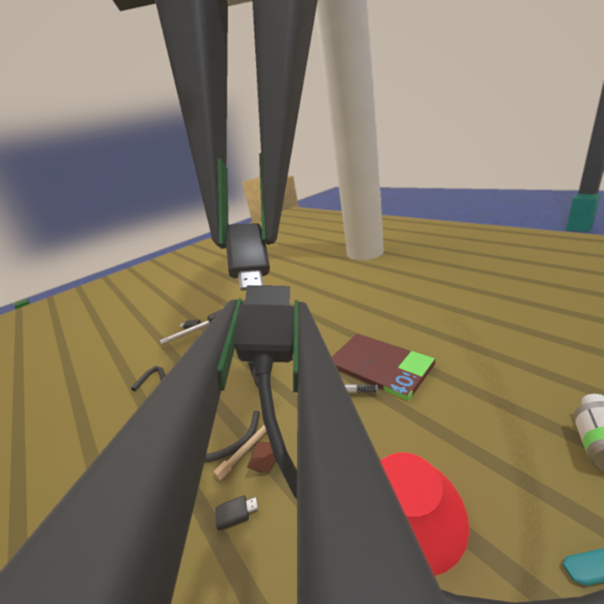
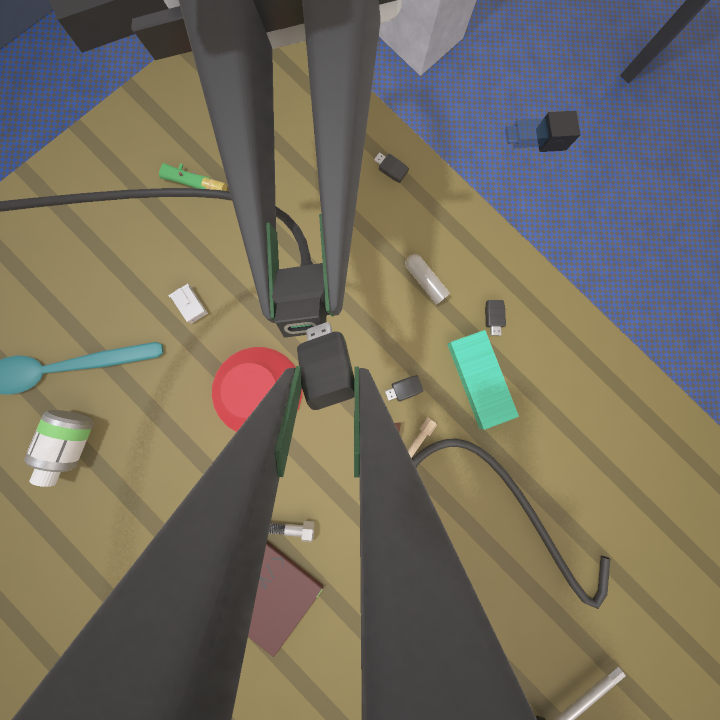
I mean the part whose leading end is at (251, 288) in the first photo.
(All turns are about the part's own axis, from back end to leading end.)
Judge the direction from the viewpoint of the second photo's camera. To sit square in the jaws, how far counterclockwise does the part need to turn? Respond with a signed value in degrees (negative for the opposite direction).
-17
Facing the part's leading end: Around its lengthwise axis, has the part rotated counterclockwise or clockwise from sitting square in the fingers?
clockwise
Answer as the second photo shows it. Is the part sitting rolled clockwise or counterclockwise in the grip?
counterclockwise
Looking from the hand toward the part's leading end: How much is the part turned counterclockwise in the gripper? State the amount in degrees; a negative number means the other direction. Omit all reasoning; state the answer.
17
